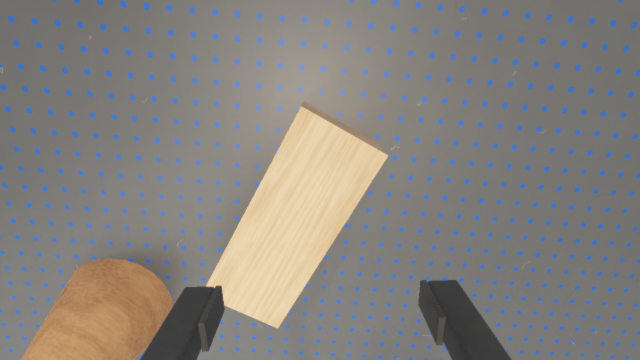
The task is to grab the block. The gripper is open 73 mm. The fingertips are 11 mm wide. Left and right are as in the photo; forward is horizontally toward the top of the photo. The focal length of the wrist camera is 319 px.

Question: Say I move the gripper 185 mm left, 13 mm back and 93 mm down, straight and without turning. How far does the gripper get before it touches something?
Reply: All the way
